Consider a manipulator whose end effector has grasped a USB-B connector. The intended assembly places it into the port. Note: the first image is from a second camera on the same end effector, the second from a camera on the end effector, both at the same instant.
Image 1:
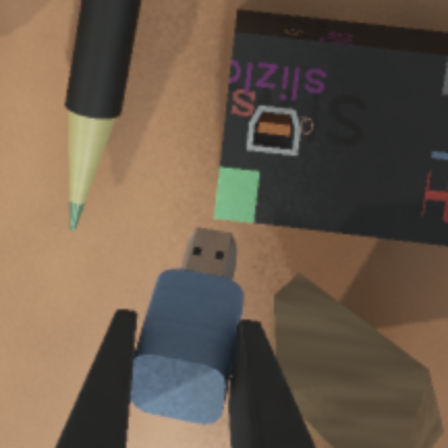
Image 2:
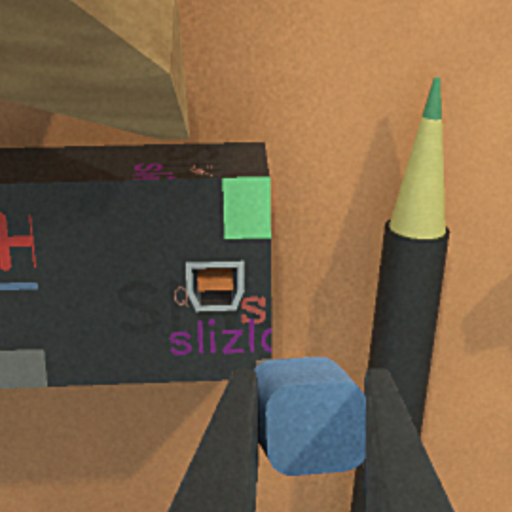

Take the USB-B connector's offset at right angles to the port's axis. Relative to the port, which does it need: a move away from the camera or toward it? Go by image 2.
away
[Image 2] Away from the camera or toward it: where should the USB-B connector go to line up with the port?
Away from it
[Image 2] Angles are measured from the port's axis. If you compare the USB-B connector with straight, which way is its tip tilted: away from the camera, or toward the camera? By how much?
Away from the camera, 16 degrees
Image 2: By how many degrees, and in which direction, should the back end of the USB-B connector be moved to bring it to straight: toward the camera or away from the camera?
16°, away from the camera
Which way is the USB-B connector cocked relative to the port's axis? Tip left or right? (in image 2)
left
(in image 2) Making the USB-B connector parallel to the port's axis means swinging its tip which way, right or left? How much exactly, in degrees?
right, 6 degrees
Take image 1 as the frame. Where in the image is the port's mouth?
(274, 130)
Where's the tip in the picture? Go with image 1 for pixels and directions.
(213, 246)
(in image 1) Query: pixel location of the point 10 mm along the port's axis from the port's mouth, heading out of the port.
(275, 147)
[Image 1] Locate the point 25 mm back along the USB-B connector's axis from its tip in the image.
(182, 367)
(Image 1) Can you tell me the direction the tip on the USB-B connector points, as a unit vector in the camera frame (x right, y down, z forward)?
[0.20, -0.49, 0.85]
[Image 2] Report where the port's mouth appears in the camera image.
(215, 286)
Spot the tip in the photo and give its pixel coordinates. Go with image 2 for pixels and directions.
(283, 381)
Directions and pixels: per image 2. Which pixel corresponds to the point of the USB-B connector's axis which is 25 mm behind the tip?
(312, 421)
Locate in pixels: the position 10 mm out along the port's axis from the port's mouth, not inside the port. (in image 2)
(215, 309)
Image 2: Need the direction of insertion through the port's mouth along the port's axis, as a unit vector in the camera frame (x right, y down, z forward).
[-0.08, -0.42, 0.90]
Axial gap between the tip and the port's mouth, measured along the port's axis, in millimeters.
45.7 mm
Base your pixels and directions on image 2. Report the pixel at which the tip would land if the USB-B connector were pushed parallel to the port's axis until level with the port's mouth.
(268, 262)
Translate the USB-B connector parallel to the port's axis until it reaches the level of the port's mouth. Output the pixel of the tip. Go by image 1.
(223, 145)
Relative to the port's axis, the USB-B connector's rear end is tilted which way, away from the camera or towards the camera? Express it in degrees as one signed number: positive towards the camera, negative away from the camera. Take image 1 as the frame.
-16
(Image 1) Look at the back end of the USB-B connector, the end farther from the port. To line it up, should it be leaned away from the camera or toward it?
Toward it
